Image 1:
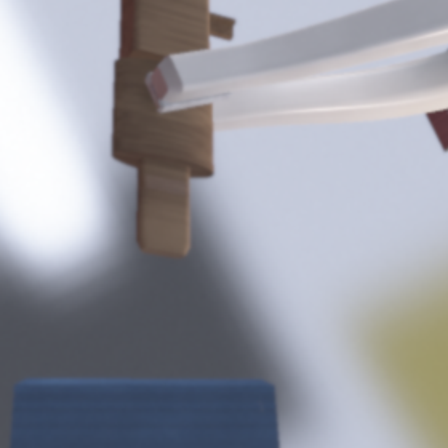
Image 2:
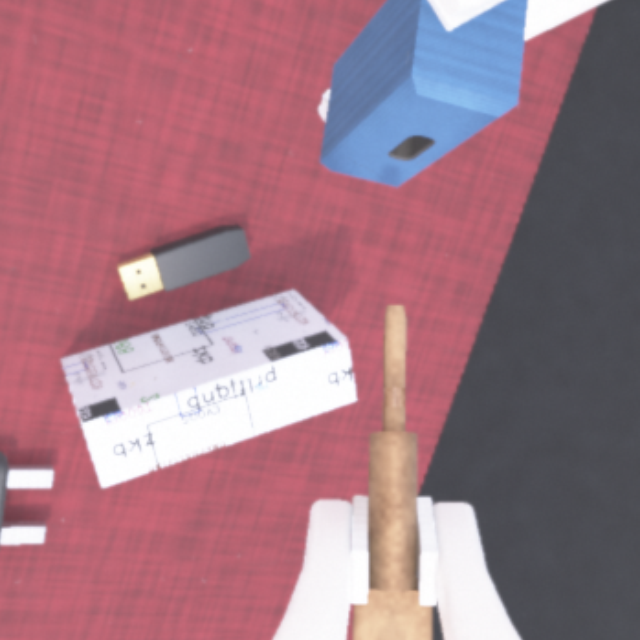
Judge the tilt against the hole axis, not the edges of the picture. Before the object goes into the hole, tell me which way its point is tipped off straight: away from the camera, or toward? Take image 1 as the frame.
Away

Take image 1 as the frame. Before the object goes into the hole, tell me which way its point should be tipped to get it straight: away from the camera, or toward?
Toward

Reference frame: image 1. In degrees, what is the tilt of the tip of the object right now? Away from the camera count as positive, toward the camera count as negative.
+6°

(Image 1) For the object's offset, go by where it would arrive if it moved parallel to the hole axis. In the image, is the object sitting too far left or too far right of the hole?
Right

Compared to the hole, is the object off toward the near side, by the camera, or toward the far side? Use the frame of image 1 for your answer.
Toward the far side, 1.0 mm.
